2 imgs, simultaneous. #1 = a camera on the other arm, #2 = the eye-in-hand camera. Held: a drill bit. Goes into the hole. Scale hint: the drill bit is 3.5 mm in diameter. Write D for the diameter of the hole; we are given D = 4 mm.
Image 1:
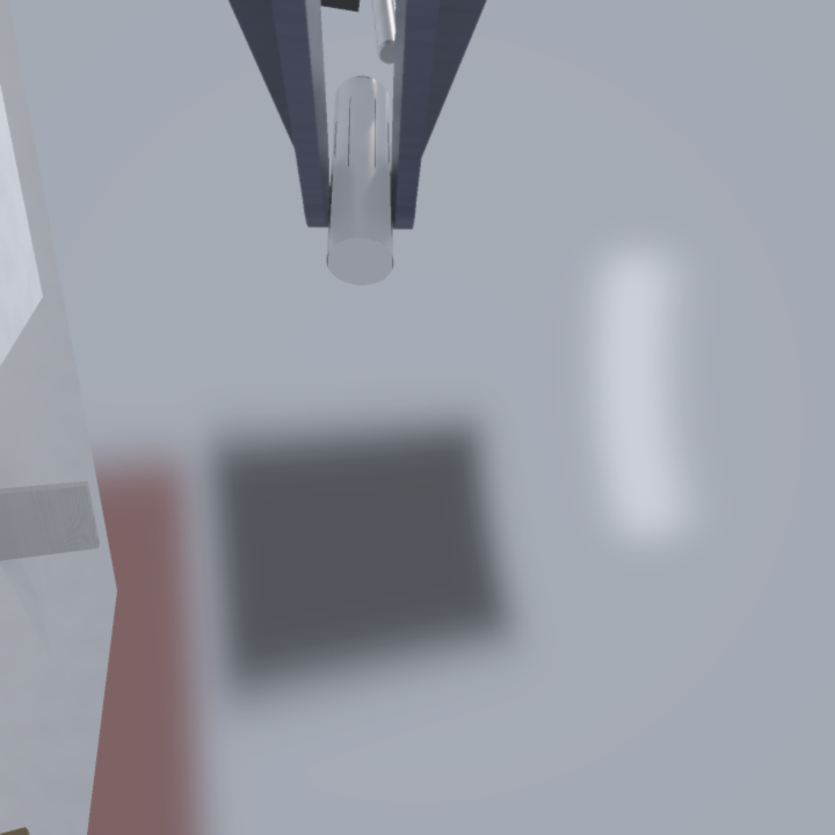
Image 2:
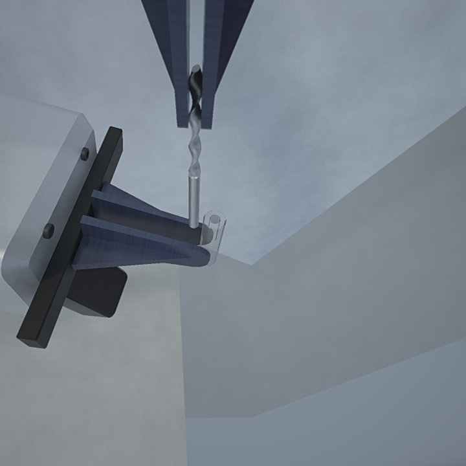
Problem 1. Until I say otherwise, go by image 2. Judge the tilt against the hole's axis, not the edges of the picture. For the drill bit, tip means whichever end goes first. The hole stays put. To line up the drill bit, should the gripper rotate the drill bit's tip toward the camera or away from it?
Rotate the tip 5° away from the camera.

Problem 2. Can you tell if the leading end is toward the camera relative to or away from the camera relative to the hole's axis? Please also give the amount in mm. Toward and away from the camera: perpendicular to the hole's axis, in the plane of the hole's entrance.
Toward, 3.9 mm

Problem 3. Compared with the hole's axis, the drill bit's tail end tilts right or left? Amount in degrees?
Left, 3°

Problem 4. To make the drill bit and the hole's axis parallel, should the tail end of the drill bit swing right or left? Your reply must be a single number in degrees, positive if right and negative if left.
3
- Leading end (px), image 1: (390,53)
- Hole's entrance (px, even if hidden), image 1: (362,101)
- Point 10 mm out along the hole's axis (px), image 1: (363,63)
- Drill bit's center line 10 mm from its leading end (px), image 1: (384,11)
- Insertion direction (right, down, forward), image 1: [0.04, 0.88, -0.47]
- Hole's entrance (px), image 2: (215,219)
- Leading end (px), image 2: (193,224)
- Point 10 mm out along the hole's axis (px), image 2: (218,203)
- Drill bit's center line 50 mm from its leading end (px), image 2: (195,94)
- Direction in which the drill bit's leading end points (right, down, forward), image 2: [-0.11, 0.57, 0.81]
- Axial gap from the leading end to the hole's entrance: 0.3 mm
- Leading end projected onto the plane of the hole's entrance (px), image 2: (193,225)
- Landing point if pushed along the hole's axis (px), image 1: (390,54)

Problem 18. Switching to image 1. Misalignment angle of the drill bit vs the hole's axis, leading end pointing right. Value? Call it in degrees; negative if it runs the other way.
4

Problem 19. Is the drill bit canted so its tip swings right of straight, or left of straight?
Right
